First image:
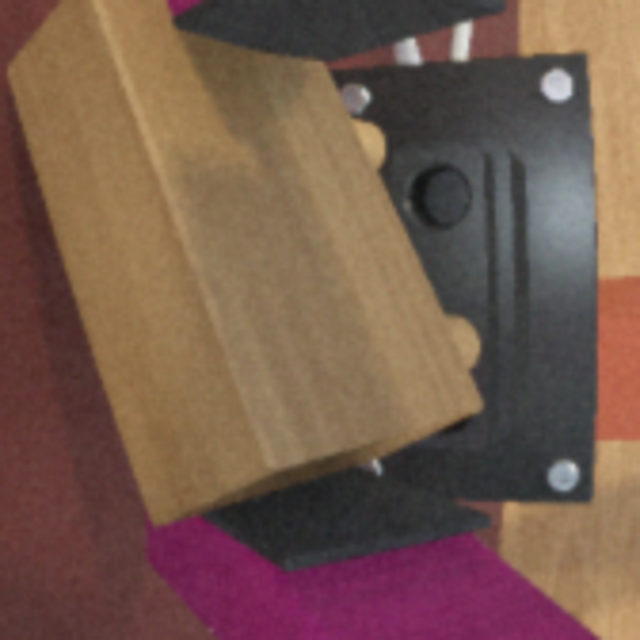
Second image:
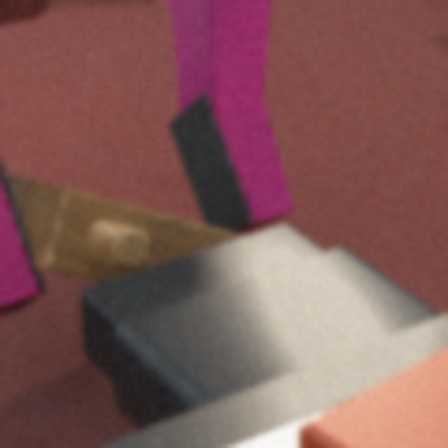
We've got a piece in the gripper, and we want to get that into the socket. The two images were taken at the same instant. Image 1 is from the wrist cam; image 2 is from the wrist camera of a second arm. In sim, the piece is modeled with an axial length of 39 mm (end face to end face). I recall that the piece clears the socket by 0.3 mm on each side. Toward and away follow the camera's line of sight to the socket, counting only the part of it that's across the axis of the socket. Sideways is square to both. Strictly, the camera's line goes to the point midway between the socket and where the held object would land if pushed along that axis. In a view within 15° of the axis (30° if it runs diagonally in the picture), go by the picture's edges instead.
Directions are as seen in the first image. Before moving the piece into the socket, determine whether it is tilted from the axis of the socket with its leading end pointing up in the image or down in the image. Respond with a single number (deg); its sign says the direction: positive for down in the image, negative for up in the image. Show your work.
Leading end at (408, 244)
30 mm back along its center line: (204, 235)
If it were straight, that would be at (323, 262)
The difference has a component of 23.0 px up in the image
At about 13.98 px/mm, that's 23.0 / 13.98 = 1.6 mm
Its tail end leans asin(1.6 / 30) = 3° that way, so its leading end points down in the image
Final answer: 3
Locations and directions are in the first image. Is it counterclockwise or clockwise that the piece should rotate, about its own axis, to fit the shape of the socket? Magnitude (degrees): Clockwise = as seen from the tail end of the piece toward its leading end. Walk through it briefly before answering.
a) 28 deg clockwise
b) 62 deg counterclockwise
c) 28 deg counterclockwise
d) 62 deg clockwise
Across its leading end, its midline runs from (353, 128) to (466, 372)
Matched to the socket, that would run from (406, 106) to (408, 384)
So it's rolled about 28° counterclockwise
Final answer: a
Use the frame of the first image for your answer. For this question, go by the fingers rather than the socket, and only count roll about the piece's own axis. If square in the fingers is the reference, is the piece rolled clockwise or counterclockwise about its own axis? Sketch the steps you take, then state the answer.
Across its leading end, its midline runs from (353, 128) to (466, 372)
Square in the fingers, that would run from (410, 105) to (404, 384)
So it's rolled about 30° counterclockwise
Final answer: counterclockwise
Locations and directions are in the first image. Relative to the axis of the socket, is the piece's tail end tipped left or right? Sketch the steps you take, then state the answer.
Leading end at (408, 244)
30 mm back along its center line: (204, 235)
If it were straight, that would be at (323, 262)
The difference has a component of 128.2 px left
At about 12.98 px/mm, that's 128.2 / 12.98 = 9.9 mm
Its tail end leans asin(9.9 / 30) = 19° that way, so its leading end points right
Final answer: left
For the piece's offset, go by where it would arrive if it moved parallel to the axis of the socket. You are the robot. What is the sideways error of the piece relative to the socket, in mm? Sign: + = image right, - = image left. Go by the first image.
-2.4 mm
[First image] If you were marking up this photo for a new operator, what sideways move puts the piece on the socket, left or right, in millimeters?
Right, 2.4 mm
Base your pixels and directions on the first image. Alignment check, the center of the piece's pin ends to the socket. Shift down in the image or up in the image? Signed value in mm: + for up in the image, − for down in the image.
-6.4
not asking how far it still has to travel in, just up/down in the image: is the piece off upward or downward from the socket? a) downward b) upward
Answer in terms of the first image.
b
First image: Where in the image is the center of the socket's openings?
(440, 301)
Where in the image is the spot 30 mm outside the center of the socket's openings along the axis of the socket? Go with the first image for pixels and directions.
(378, 342)
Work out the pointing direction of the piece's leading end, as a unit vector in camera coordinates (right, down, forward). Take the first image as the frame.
[0.66, -0.01, 0.75]
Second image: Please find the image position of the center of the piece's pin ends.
(203, 268)
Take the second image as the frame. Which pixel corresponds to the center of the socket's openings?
(188, 287)
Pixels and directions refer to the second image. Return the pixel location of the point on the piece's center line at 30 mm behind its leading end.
(121, 242)
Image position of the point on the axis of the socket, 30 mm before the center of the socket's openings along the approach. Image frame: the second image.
(84, 202)
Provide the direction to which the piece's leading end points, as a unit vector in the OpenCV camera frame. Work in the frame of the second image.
[0.49, 0.18, -0.85]
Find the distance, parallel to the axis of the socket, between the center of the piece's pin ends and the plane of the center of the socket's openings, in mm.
6.4 mm
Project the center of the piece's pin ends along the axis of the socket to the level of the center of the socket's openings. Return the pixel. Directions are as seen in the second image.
(228, 287)
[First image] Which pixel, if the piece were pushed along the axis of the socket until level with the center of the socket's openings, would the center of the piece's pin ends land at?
(420, 242)
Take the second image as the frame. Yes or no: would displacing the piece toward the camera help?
Yes
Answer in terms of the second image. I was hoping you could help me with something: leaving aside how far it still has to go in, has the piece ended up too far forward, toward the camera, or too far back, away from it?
back
